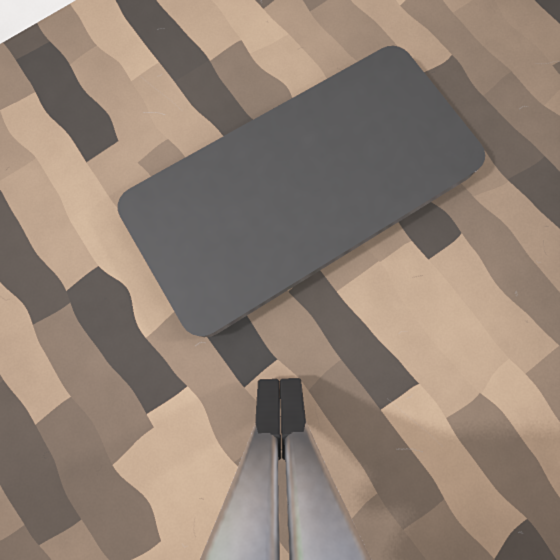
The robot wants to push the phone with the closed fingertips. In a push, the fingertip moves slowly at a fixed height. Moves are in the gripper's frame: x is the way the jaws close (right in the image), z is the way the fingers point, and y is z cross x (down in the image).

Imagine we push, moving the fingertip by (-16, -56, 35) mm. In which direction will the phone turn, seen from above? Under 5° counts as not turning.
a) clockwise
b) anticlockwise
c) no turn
a

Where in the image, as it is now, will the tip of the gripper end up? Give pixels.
(240, 241)

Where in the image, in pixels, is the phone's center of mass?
(303, 183)
